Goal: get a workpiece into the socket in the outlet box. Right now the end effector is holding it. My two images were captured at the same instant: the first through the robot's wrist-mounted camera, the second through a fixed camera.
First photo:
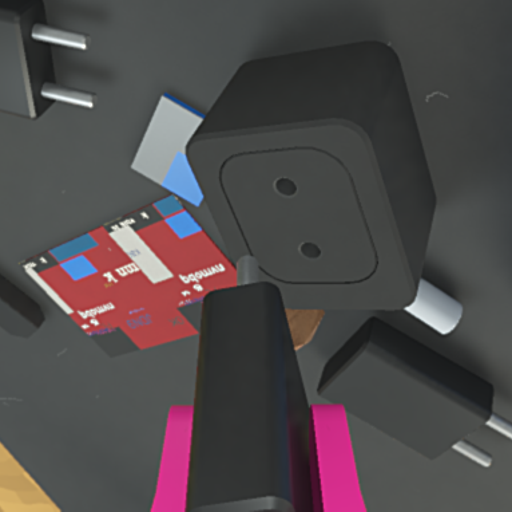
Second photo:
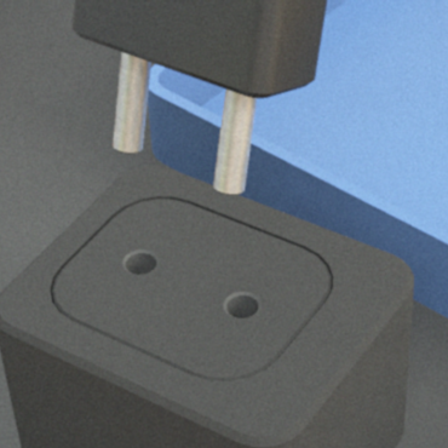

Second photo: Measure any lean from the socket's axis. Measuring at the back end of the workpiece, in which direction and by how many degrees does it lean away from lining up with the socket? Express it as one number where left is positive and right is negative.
-11°

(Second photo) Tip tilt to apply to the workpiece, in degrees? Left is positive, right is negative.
-11°

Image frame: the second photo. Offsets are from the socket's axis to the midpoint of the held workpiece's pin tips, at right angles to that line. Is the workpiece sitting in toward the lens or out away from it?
in

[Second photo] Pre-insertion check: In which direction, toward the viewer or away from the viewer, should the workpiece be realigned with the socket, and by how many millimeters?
Away from the viewer, 2.0 mm

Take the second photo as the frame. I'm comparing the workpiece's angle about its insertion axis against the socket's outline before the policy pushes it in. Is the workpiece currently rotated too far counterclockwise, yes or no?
No.

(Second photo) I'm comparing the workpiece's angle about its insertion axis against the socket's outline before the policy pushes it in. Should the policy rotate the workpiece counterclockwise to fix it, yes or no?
Yes.

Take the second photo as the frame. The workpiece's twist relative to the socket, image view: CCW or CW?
CW

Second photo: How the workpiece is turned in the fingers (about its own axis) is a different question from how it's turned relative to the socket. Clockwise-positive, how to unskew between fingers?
+11°

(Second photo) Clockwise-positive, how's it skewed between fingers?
-11°

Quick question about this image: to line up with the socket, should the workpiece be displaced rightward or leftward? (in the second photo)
It should be displaced rightward.

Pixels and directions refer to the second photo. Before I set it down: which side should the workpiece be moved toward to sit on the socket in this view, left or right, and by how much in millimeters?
Right, 0.7 millimeters

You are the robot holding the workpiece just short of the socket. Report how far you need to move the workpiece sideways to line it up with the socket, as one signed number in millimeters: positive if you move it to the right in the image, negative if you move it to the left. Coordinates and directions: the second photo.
+0.7 mm

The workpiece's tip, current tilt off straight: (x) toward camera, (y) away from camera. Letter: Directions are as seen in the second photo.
x
